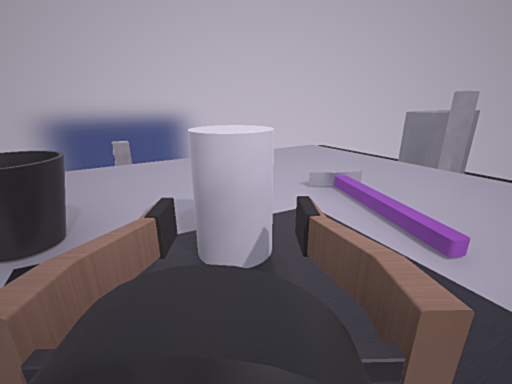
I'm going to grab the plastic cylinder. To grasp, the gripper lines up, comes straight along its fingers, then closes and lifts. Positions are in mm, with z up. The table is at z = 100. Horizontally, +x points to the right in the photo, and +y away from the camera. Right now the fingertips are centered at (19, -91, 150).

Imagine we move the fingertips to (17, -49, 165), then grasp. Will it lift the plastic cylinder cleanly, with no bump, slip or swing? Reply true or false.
true

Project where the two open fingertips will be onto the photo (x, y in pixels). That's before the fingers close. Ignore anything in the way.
(187, 176) and (287, 175)
